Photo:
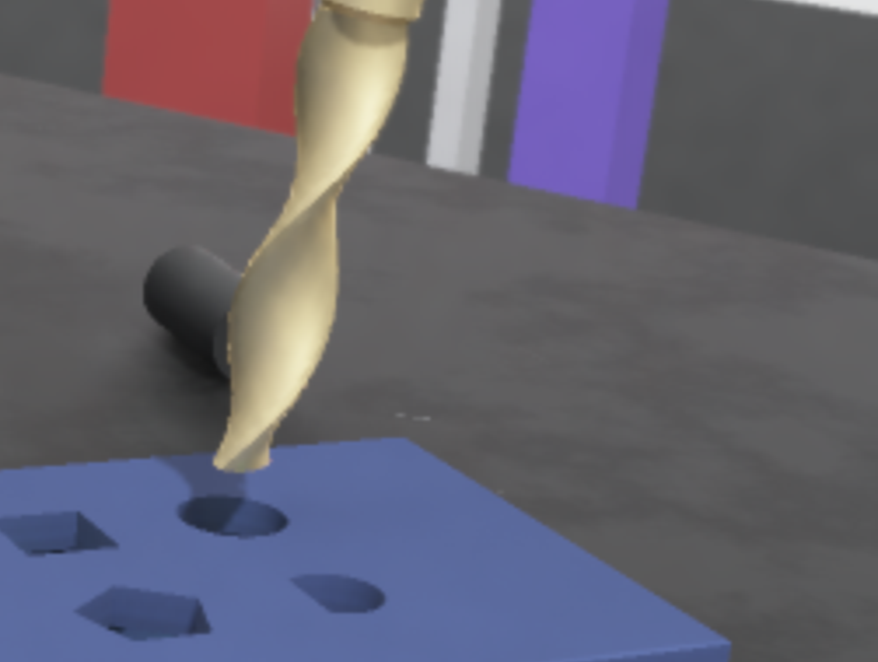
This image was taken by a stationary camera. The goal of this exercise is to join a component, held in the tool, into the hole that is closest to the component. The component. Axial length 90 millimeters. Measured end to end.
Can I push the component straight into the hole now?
No. Tilt the component's top 9° left, pivoting on its lower end. Then push it straight in.
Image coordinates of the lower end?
(241, 460)
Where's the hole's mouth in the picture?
(232, 516)
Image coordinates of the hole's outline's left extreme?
(175, 510)
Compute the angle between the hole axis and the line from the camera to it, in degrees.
70°
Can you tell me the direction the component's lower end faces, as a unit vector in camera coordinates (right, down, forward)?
[-0.22, 0.92, 0.34]
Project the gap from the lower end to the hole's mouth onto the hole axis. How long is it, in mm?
6.7 mm
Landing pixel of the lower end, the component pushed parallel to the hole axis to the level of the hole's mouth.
(235, 517)
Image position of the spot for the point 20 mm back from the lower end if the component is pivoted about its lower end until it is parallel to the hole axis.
(260, 283)
